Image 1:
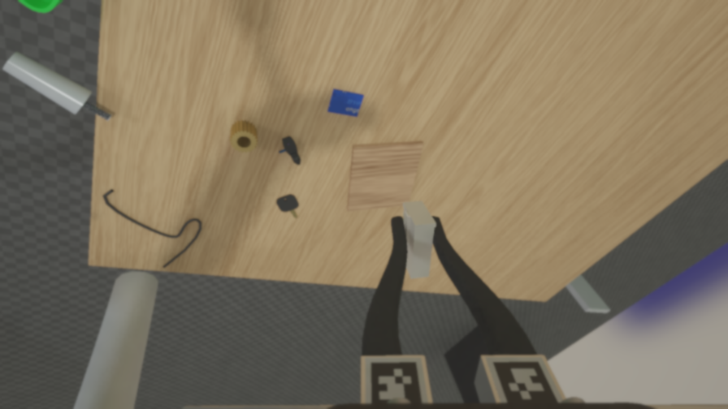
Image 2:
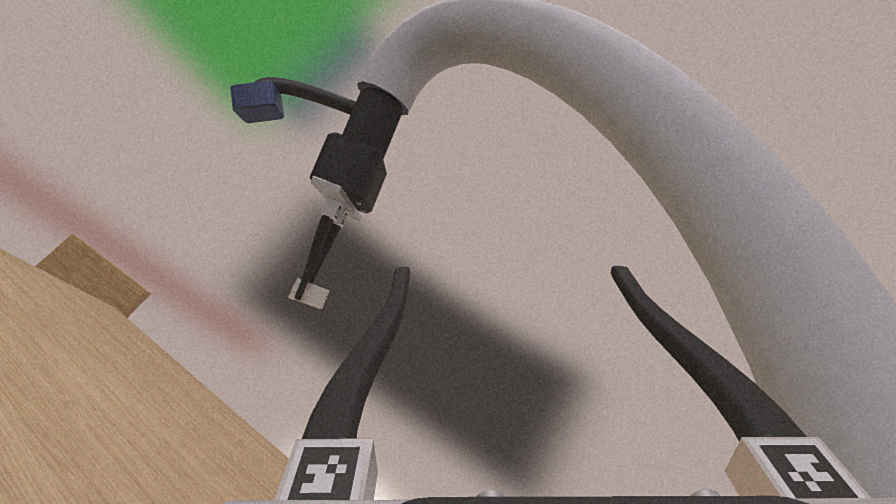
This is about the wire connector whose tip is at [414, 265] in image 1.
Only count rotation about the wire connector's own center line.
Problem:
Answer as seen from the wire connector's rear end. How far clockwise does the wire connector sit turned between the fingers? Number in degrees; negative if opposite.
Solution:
-9.0
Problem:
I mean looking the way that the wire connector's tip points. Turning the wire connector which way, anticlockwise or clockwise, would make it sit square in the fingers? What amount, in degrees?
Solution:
Clockwise, 9.0°
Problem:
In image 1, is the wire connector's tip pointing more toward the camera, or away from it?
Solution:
Away
